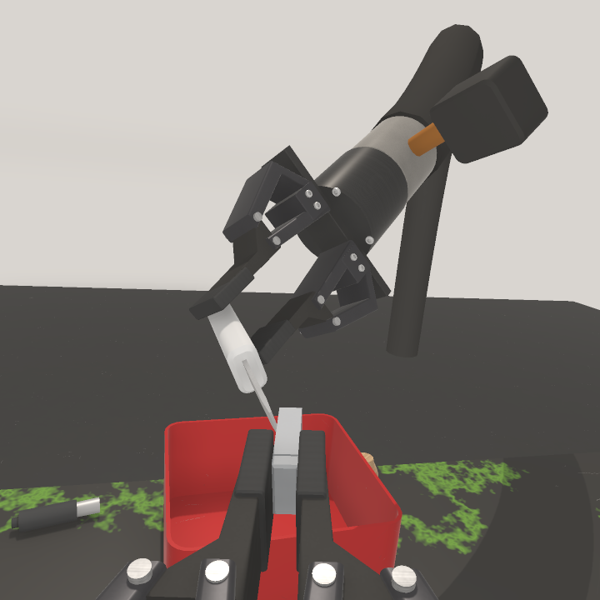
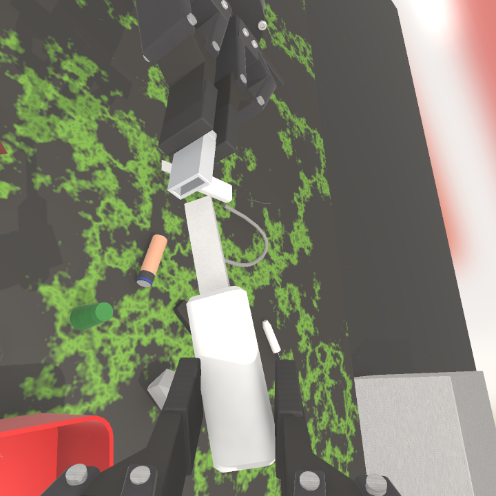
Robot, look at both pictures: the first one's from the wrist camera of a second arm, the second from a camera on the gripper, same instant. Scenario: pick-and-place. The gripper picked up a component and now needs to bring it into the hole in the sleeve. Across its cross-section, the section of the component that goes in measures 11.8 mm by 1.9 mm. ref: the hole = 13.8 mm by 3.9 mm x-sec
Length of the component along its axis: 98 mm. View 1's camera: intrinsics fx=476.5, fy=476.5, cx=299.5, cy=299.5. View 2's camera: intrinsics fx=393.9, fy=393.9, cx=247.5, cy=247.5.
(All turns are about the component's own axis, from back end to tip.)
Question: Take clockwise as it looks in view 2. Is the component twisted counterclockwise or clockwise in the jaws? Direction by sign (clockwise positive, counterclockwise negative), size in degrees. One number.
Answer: -17
